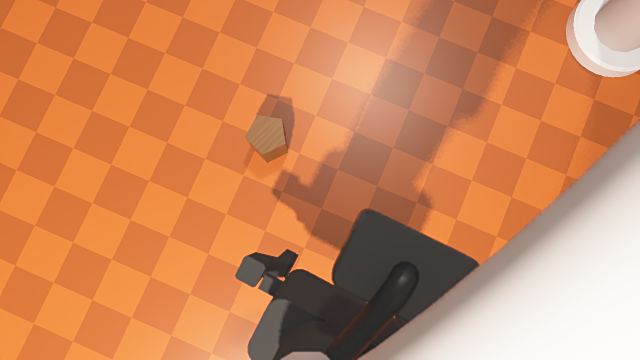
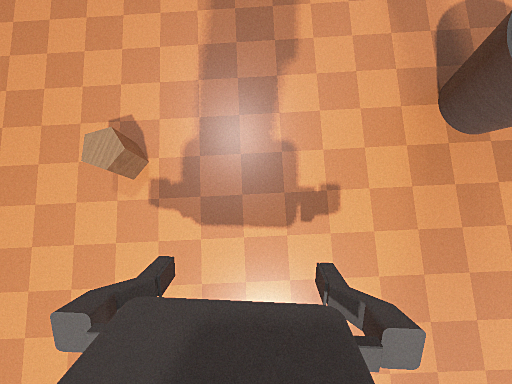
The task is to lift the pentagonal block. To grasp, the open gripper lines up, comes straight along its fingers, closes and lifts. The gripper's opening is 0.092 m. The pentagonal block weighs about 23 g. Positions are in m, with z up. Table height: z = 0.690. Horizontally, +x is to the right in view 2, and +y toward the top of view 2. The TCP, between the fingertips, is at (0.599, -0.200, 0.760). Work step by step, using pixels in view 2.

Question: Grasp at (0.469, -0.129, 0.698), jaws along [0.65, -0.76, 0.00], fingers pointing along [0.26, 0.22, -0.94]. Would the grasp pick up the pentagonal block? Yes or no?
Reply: Open fingertips: (86, 145) and (142, 216)
Their height above the table: 0.008 m
Way in: clear.
The fingers overlap it by 0.015 m from their tips.
They only catch its edge, so the first finger pushes it aside.
Answer: No
